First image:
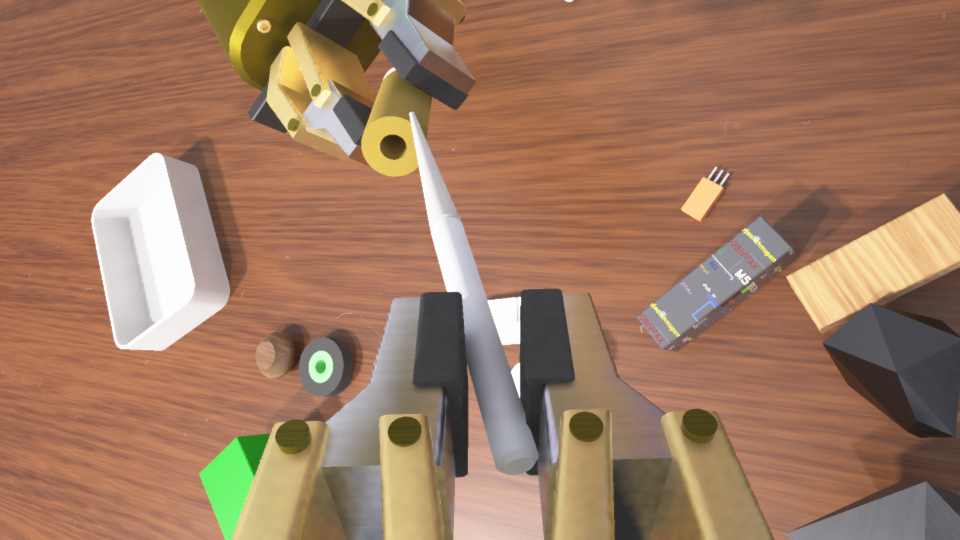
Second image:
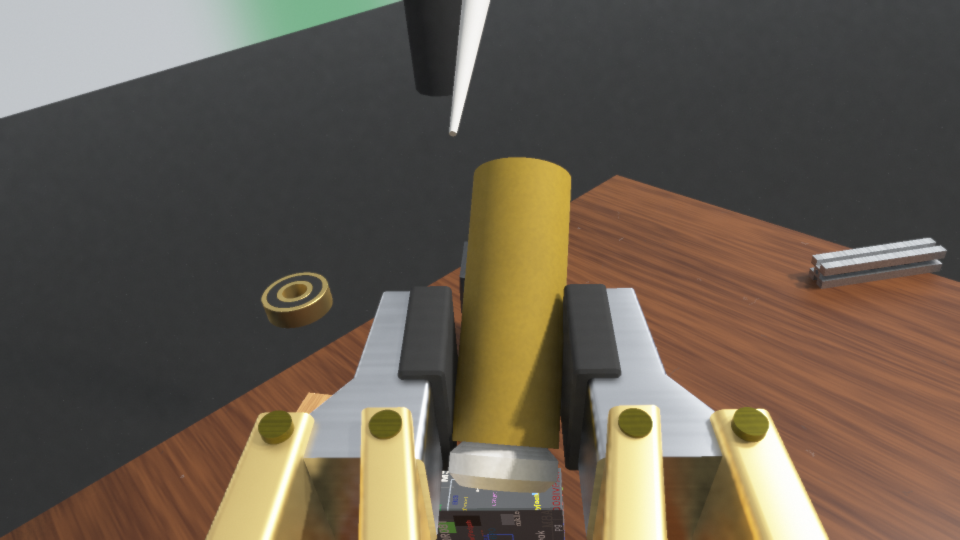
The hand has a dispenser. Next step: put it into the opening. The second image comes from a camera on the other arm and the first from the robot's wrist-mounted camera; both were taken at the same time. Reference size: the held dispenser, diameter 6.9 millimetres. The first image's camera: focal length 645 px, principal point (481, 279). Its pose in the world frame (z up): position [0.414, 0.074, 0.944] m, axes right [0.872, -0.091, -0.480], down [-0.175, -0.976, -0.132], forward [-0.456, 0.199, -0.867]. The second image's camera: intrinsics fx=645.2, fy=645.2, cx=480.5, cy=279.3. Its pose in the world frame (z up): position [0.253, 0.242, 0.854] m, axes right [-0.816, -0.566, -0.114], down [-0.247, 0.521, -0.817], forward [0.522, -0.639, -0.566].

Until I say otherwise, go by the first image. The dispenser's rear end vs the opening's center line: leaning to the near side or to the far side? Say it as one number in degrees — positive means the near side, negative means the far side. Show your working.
Leading end at (412, 113)
50 mm back along its center line: (448, 233)
If it were straight, that would be at (395, 196)
The difference has a component of 29.0 px to the far side
At about 4.25 px/mm, that's 29.0 / 4.25 = 6.8 mm
Its rear end leans asin(6.8 / 50) = 8° that way, so its leading end points to the near side
Answer: -8
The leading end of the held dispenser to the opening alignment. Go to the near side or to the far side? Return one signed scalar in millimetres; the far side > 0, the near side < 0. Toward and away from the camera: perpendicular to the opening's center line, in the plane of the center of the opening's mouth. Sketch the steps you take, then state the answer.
The first image: leading end at (412, 113), opening at (393, 147)
The second image: leading end at (452, 133), opening at (522, 178)
Let g be the gap along the axis, d the offset away from the first image's camera, and s the offset to the right in the first image
s ≈ 3.0 mm
In the first image it looks -9.8 mm out along the axis: 0.38 g + 0.92 d - 0.02 s = -9.8
In the second image it looks 7.6 mm out along the axis: 0.92 g - 0.16 d - 0.36 s = 7.6
Solving: g = 7.1 mm, d = -13.5 mm
Answer: 13.5
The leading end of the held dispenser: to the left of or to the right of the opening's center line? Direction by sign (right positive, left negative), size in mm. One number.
3.0
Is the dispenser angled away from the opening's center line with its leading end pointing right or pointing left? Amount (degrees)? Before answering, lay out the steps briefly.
Leading end at (412, 113)
50 mm back along its center line: (448, 233)
If it were straight, that would be at (395, 196)
The difference has a component of 61.2 px right
At about 4.81 px/mm, that's 61.2 / 4.81 = 12.7 mm
Its rear end leans asin(12.7 / 50) = 15° that way, so its leading end points left
Answer: 15 deg left
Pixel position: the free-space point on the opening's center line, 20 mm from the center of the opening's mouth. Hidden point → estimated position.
(386, 176)
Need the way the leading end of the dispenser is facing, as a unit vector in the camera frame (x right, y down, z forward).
[-0.23, -0.69, 0.69]
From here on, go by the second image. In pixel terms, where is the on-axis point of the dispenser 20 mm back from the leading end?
(465, 61)
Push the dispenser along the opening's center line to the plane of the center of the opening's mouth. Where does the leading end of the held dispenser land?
(449, 168)
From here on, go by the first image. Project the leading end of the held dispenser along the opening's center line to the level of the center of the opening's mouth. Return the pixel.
(413, 105)
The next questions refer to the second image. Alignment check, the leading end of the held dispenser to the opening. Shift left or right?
right
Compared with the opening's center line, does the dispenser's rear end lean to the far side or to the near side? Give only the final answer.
far side
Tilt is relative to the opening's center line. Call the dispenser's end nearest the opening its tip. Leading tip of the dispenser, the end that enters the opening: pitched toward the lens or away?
Toward the lens
